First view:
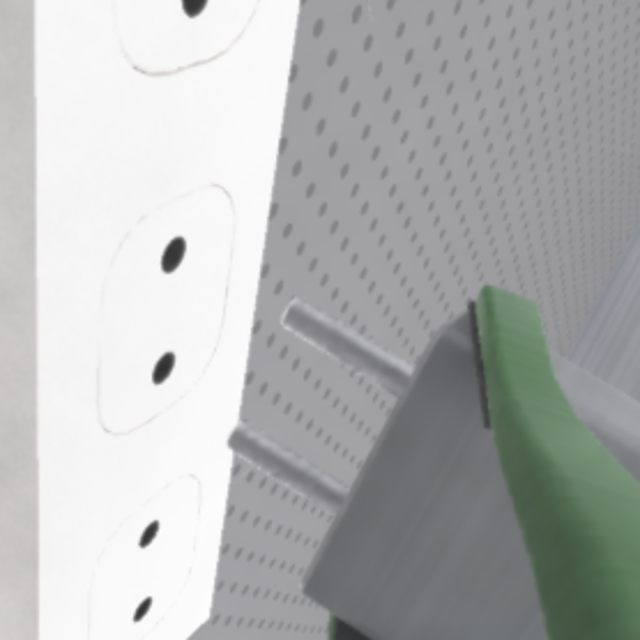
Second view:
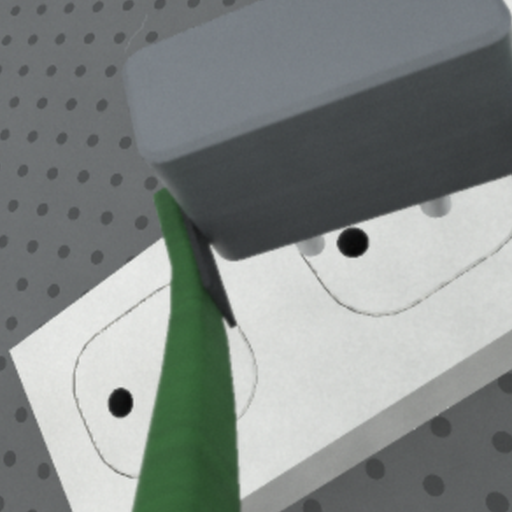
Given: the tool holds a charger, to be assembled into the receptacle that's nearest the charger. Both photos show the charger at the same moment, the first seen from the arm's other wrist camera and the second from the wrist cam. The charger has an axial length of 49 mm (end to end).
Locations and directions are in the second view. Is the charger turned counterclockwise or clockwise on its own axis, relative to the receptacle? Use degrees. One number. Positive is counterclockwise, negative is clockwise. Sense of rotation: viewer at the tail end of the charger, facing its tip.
-15

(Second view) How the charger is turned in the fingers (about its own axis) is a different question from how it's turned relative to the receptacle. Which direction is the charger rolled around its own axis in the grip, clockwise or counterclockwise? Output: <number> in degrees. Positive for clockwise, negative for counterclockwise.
8

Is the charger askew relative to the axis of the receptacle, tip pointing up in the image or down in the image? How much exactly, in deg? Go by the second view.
7 deg down

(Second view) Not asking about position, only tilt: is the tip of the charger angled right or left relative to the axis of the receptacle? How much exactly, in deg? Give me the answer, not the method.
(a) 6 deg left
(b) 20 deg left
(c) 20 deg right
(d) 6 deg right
a

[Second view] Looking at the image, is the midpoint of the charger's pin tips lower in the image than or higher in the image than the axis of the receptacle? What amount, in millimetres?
9 mm lower
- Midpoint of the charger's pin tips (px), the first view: (260, 373)
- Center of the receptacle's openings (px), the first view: (168, 313)
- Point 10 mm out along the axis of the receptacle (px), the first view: (225, 343)
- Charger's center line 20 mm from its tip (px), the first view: (391, 455)
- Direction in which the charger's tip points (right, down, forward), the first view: [-0.84, -0.53, 0.13]
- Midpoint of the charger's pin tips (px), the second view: (372, 225)
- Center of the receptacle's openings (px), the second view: (398, 211)
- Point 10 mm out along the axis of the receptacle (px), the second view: (383, 192)
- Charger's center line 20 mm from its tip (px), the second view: (346, 164)
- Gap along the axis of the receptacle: 21 mm
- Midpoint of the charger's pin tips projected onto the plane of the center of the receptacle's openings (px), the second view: (405, 261)
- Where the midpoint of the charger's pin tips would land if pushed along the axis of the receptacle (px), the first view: (134, 307)

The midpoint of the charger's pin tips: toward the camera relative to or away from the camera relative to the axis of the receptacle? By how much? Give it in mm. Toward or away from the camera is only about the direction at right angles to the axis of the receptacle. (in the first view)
9 mm toward

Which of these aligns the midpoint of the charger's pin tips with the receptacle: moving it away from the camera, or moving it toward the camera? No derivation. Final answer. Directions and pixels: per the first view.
Away
